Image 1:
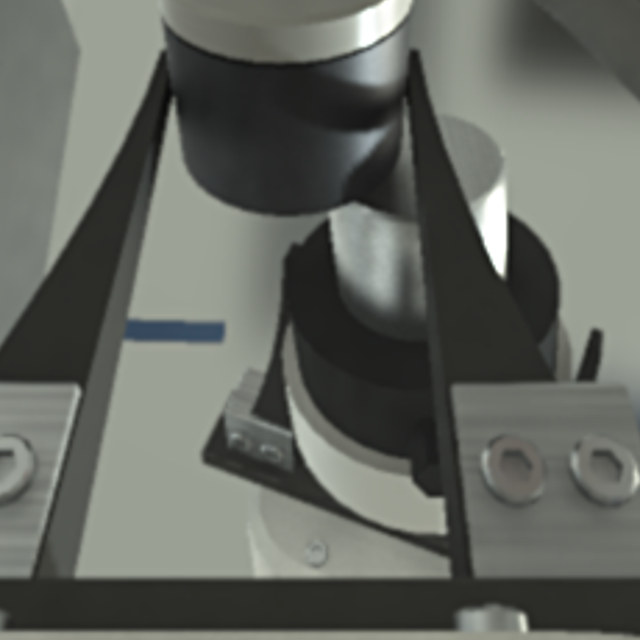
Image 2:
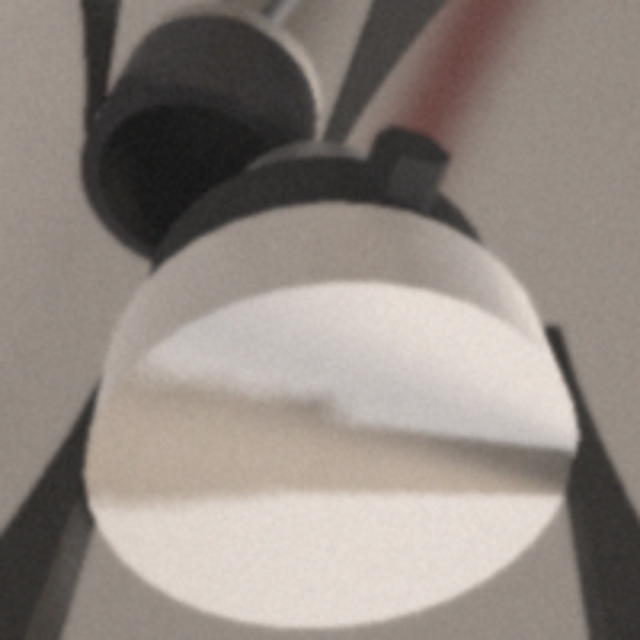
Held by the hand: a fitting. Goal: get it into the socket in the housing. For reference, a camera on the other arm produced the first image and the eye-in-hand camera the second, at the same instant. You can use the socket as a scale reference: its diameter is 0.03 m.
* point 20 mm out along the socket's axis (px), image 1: [295, 221]
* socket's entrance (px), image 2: [194, 188]
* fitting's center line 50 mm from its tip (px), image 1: [425, 369]
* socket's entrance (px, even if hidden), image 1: [292, 135]
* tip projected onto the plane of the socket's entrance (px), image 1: [415, 146]
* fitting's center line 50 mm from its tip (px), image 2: [336, 437]
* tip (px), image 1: [414, 158]
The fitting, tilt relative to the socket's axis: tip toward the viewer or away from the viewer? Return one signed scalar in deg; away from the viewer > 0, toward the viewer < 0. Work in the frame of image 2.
+6
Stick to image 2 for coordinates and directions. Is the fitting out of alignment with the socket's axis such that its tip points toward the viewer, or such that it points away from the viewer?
away
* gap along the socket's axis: 2.6 mm
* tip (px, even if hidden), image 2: [316, 220]
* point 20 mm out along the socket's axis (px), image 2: [169, 264]
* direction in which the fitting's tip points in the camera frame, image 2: [-0.14, -0.60, 0.79]
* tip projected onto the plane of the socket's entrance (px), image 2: [317, 211]
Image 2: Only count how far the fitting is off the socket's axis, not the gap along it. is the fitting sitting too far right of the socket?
yes
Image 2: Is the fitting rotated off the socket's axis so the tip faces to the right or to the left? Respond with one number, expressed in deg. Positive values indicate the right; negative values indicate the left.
-6
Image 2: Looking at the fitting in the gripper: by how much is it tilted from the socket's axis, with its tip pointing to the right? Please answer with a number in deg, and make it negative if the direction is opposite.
-6
